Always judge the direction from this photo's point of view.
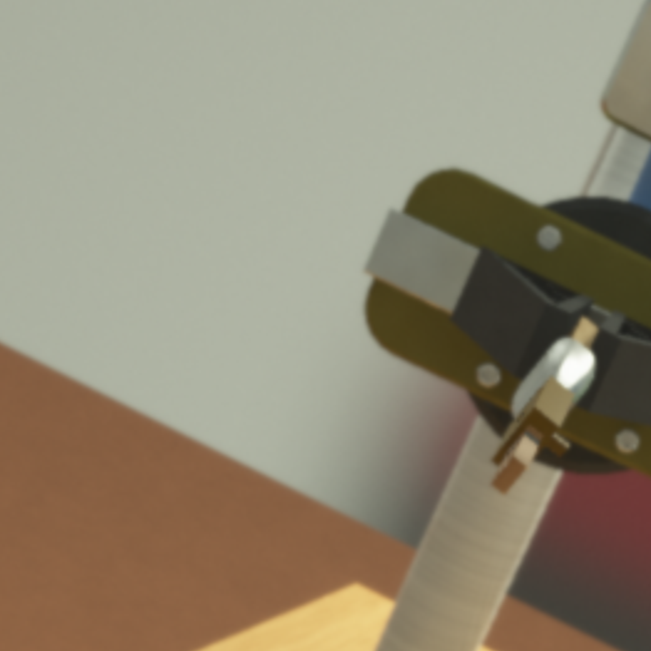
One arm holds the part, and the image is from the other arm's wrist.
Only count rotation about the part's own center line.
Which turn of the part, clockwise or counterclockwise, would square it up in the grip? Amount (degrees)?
14 deg counterclockwise
